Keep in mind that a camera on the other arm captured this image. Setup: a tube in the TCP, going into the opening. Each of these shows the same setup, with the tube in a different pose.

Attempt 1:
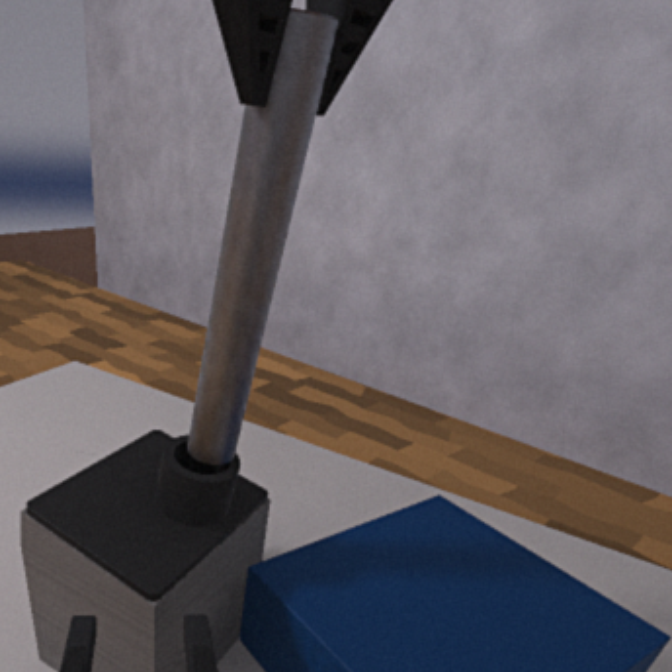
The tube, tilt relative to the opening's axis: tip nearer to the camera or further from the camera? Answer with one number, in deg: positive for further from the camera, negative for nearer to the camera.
2

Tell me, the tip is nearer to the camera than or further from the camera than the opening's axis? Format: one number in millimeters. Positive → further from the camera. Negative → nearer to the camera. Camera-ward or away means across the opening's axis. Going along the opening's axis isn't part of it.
2.3

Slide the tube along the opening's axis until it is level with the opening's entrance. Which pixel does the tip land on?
[209, 455]

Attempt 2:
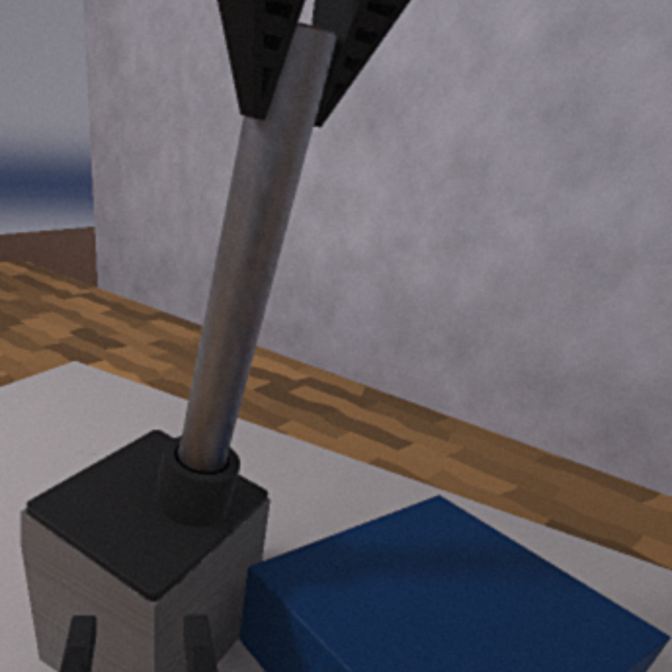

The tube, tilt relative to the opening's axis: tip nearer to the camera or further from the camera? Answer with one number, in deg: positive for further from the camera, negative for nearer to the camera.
0

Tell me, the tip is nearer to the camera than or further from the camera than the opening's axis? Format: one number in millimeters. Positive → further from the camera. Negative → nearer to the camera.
0.0

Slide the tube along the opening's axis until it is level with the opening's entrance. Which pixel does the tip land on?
[202, 457]

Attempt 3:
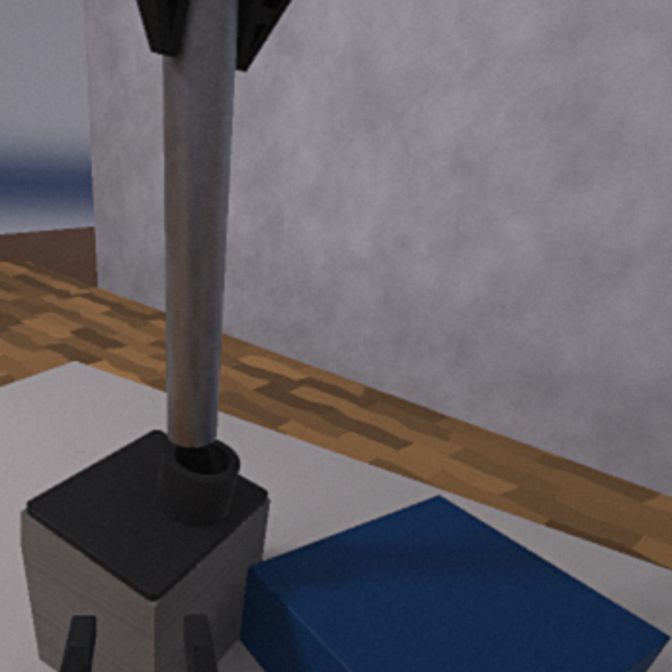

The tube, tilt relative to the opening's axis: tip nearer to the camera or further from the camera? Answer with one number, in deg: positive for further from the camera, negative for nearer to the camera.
-1

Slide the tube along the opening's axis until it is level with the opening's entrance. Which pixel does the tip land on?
[187, 454]

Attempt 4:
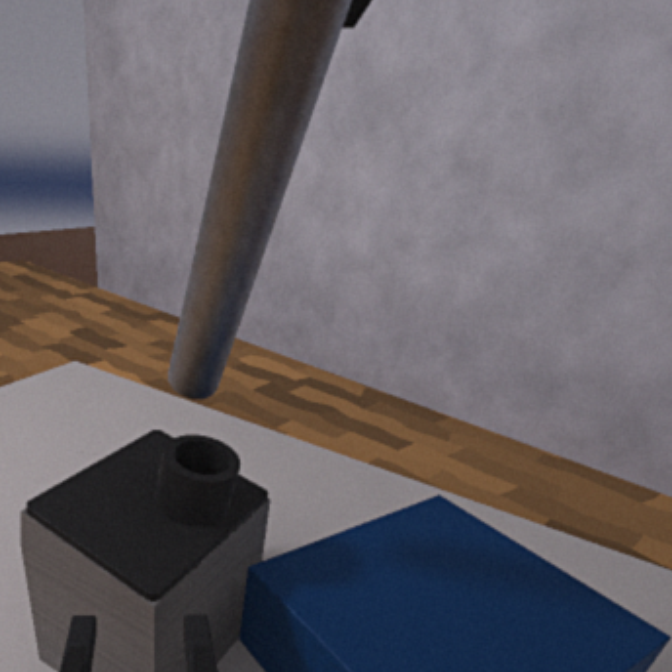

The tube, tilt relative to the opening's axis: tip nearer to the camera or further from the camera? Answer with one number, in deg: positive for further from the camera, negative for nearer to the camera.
21

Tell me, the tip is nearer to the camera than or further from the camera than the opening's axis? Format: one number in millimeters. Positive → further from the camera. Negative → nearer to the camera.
4.2

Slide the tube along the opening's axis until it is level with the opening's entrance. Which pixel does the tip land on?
[180, 446]

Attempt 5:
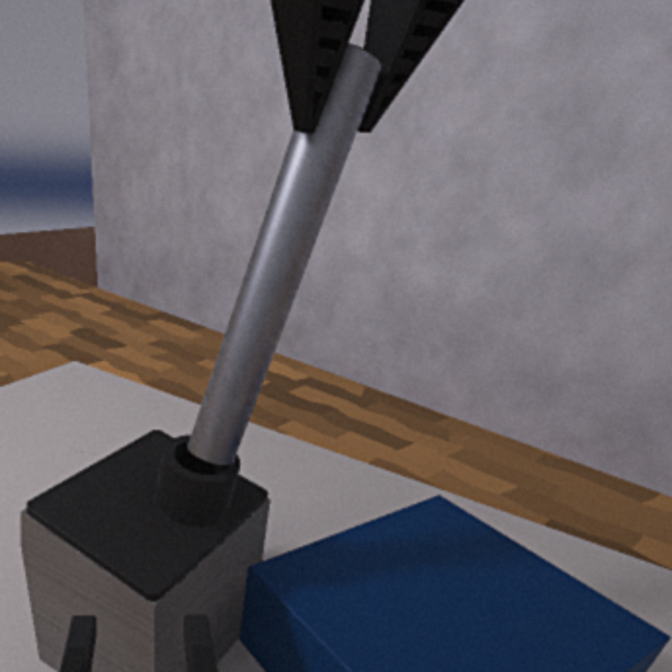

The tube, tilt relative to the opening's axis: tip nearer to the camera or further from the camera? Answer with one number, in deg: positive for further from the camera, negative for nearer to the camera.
-15

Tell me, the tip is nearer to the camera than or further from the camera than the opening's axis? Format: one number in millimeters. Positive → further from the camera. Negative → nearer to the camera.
-0.6

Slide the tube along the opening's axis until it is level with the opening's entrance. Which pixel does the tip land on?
[209, 459]

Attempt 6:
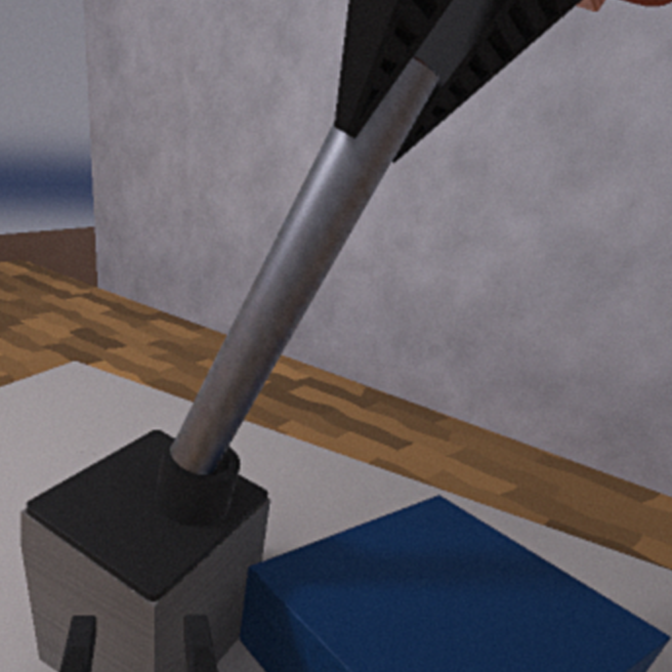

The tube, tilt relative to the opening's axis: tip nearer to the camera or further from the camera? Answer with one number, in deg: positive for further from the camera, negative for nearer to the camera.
-4

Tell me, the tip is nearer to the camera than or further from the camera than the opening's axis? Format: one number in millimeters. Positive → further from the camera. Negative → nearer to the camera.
-5.6

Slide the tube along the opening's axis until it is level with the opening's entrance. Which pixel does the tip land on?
[192, 463]

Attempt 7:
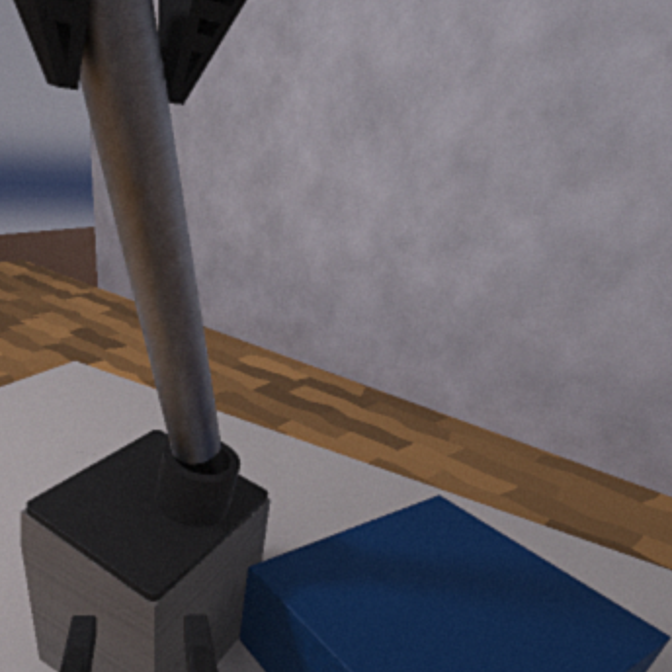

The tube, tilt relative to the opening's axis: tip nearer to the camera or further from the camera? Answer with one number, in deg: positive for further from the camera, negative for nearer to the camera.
12

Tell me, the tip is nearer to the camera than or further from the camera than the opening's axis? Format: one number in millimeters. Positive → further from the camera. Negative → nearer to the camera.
-3.6

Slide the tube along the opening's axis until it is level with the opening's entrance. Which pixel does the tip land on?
[193, 460]

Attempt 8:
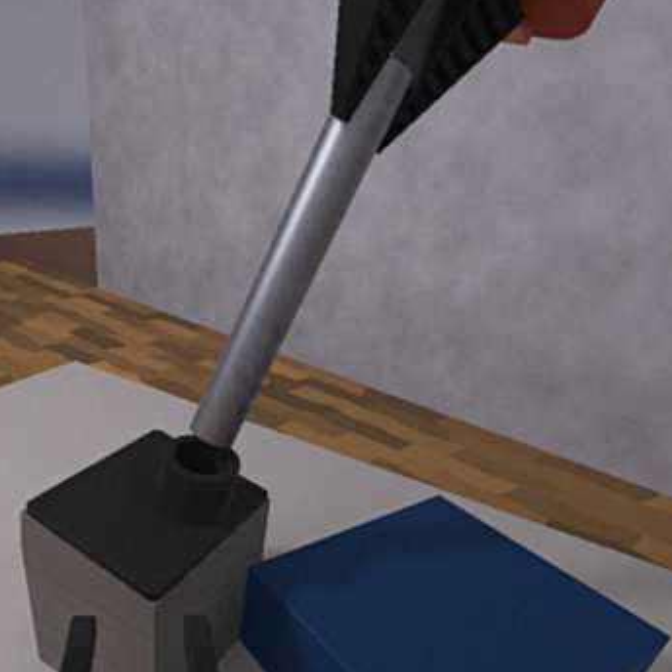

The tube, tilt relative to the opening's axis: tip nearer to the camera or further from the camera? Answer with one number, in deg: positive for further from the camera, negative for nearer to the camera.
-15

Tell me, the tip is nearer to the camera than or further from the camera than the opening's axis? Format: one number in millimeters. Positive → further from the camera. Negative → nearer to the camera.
9.3

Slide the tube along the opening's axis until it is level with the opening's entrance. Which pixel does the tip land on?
[209, 444]
